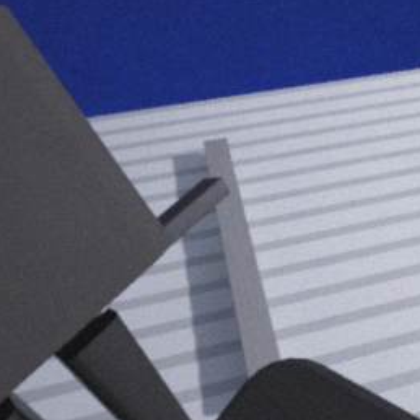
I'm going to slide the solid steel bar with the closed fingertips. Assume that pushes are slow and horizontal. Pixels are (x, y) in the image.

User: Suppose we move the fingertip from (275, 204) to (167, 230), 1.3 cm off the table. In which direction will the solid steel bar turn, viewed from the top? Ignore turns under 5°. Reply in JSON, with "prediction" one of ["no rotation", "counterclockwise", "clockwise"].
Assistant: {"prediction": "counterclockwise"}
